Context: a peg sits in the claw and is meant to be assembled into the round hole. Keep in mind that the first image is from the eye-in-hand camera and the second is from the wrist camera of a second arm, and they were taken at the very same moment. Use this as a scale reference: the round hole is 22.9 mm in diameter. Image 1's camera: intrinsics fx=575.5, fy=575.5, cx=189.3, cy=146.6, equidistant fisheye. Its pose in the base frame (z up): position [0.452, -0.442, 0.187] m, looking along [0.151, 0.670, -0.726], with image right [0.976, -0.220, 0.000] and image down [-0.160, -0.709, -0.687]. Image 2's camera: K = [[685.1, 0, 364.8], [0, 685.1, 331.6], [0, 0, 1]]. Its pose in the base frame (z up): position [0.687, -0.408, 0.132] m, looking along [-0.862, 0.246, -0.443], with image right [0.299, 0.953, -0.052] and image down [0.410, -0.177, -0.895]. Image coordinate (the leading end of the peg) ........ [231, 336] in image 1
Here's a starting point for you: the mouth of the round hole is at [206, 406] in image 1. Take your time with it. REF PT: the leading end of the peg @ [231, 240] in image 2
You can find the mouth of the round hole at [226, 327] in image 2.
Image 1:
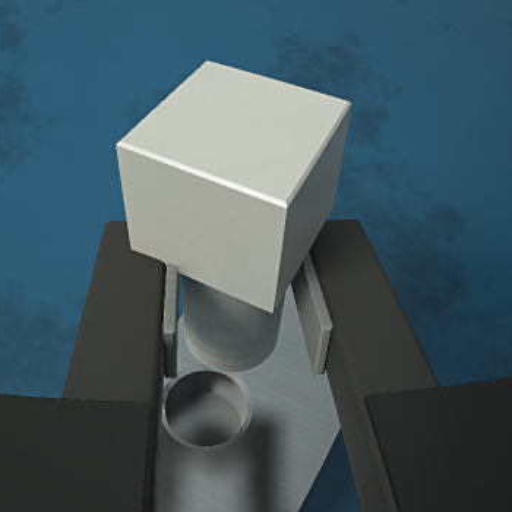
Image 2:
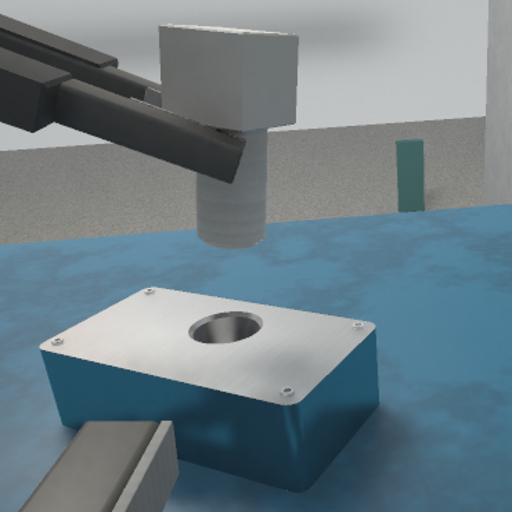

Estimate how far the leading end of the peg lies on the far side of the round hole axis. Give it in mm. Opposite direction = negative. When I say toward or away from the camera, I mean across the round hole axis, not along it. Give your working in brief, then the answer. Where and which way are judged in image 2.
Image 2: bottom at [231, 240], round hole at [226, 327]
Image 1: bottom at [231, 336], round hole at [206, 406]
Let g be the gap along the axis, d the offset away from image 2's camera, and s the offset to the right in image 2
s ≈ 6.0 mm
In image 2 it looks 27.0 mm out along the axis: 0.91 g + 0.42 d - 0.01 s = 27.0
In image 1 it looks 4.4 mm across the axis (right is positive): -0.97 d - 0.24 s = 4.4
Solving: g = 32.5 mm, d = -6.0 mm
So: -6.0

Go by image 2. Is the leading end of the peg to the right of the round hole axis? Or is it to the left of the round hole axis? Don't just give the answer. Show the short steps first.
Bottom at [231, 240], round hole at [226, 327]
Gap along the axis ≈ 32.6 mm
Pushed straight in, it lands at [244, 331]
Its miss has a component of 17.9 px to the right
Scale that way ≈ 2.96 px/mm
Offset = 17.9 / 2.96 = 6.0 mm
So: Right

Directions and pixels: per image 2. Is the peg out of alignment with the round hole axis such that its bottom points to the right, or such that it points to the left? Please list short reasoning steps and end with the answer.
Bottom at [231, 240]
50 mm back along its center line: [231, 73]
If it were straight, that would be at [207, 74]
The difference has a component of 23.6 px to the right
At about 3.52 px/mm, that's 23.6 / 3.52 = 6.7 mm
Its top leans asin(6.7 / 50) = 8° that way, so its bottom points to the left
So: Left
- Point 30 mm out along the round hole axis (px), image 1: [209, 367]
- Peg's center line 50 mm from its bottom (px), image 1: [238, 176]
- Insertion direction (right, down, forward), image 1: [0.00, 0.69, 0.73]
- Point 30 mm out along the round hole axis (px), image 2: [212, 244]
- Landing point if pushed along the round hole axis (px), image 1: [223, 383]
